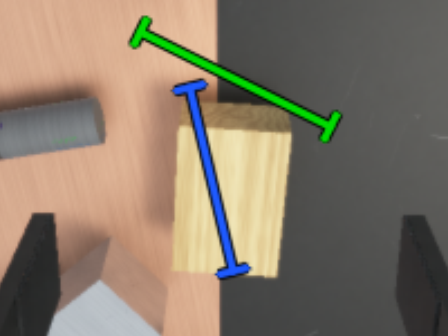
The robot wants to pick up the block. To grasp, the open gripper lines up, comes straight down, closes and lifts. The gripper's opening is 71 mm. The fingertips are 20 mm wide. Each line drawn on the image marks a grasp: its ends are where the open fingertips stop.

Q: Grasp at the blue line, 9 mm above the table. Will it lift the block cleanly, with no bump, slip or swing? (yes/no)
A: yes
